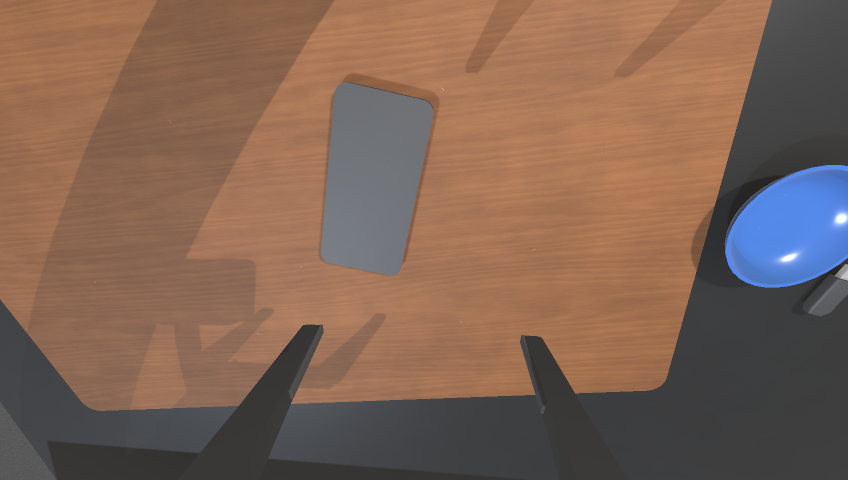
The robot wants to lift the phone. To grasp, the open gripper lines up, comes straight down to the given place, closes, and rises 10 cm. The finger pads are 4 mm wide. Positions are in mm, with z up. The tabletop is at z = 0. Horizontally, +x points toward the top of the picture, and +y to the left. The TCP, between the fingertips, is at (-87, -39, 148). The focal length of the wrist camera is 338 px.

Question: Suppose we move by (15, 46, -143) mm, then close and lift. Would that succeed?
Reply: Yes

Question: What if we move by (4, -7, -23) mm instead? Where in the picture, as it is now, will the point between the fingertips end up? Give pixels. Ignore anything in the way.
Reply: (439, 292)

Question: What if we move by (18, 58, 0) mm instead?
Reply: (276, 292)

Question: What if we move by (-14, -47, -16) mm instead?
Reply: (522, 335)

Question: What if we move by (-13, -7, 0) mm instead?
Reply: (436, 356)
